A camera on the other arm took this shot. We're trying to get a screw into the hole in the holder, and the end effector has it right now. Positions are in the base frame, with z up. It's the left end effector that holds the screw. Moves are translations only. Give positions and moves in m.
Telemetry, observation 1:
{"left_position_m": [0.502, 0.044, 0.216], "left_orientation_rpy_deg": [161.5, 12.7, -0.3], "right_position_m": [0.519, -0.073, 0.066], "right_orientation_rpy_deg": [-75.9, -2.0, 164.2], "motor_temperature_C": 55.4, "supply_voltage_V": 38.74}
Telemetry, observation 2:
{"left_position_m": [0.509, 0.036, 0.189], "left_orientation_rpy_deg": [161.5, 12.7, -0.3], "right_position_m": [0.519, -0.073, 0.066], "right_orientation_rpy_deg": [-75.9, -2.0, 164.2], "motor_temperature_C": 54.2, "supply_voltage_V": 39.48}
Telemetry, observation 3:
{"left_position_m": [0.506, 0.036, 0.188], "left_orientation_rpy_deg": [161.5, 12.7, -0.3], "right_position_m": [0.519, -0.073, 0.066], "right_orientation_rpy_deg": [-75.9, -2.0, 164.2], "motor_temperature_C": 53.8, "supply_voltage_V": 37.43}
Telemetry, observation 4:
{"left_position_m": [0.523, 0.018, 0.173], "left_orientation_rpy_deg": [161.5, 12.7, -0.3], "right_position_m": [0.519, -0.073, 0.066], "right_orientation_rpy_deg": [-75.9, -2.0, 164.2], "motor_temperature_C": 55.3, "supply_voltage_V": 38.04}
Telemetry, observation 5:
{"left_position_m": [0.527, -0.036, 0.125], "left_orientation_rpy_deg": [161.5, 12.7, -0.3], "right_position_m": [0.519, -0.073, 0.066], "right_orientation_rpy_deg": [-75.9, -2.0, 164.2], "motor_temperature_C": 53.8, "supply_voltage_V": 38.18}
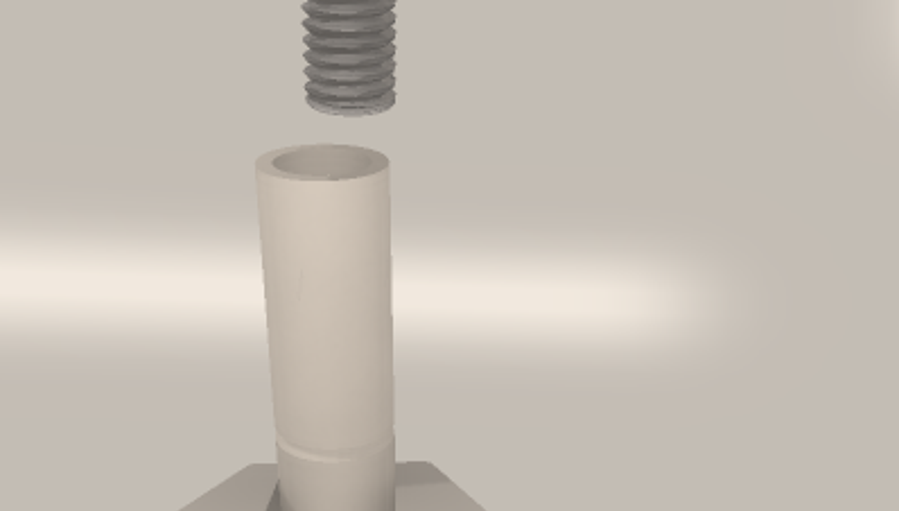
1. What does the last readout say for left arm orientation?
[161.5, 12.7, -0.3]
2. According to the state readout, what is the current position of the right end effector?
[0.519, -0.073, 0.066]
